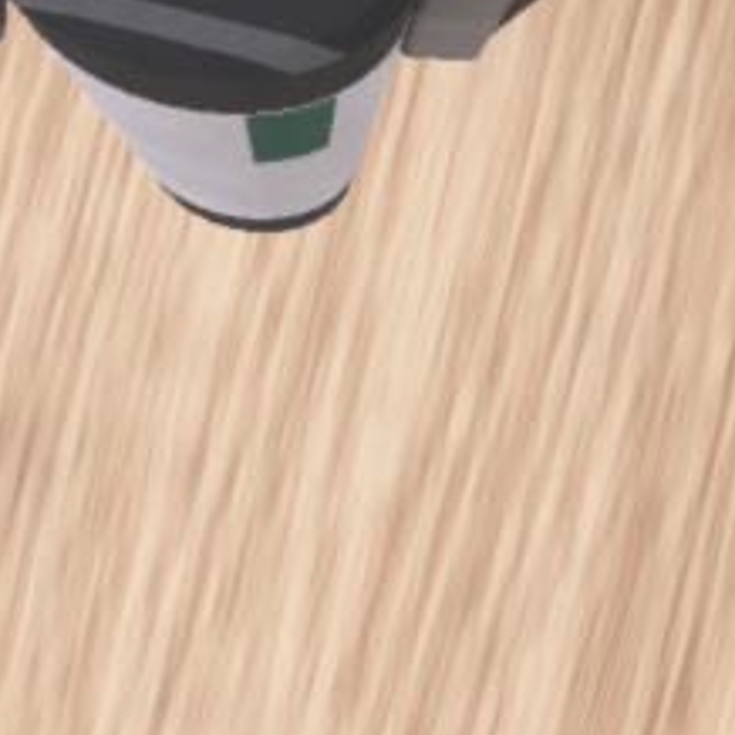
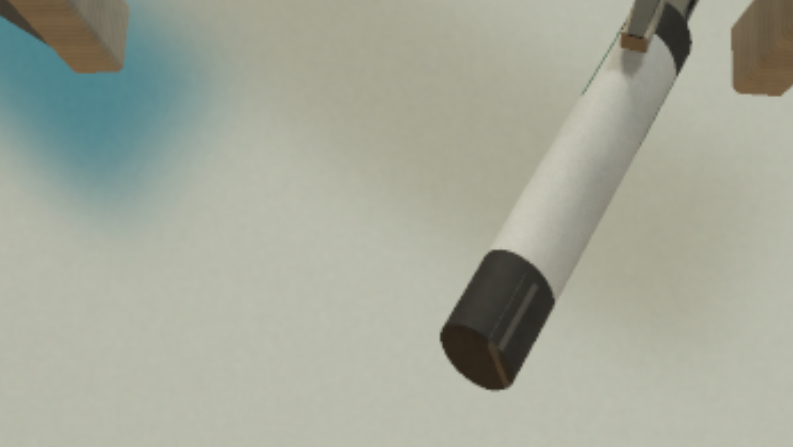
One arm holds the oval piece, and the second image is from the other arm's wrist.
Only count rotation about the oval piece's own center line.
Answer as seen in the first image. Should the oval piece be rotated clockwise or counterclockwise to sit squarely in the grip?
Counterclockwise

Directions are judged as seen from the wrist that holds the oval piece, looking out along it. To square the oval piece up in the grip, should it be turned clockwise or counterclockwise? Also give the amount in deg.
Counterclockwise, 13°

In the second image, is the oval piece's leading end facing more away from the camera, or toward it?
Toward

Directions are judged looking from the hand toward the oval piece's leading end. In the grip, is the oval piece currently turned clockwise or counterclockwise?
Clockwise

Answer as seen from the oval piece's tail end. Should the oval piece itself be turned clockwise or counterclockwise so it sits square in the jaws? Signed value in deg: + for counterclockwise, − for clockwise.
+13
